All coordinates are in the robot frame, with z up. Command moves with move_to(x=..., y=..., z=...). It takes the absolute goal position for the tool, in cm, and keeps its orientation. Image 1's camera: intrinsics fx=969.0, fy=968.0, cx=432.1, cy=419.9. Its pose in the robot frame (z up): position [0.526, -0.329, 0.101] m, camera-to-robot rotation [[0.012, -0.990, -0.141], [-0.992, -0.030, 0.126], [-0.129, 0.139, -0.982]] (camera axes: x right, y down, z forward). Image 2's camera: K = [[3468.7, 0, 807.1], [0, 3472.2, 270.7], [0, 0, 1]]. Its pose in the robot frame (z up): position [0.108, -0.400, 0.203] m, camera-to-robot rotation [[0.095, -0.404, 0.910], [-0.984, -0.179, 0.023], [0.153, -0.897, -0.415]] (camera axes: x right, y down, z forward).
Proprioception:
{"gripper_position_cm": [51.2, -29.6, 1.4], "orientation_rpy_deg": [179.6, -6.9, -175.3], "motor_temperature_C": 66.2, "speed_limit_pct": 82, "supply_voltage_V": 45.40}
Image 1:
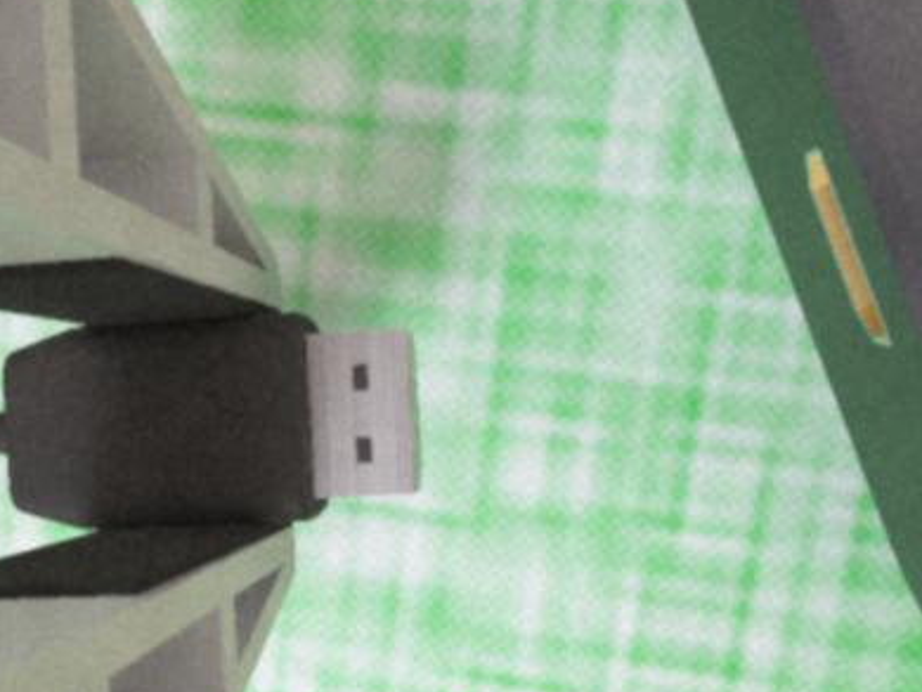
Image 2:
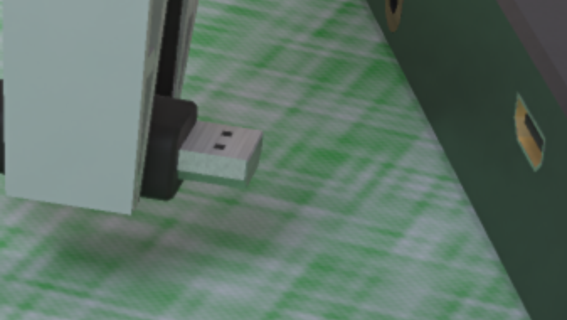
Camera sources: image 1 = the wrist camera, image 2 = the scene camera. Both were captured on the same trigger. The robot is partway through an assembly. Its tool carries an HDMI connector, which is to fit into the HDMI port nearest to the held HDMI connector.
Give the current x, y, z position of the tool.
[51.2, -29.6, 1.4]
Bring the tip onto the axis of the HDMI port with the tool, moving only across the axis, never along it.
move_to(x=51.2, y=-29.6, z=1.9)
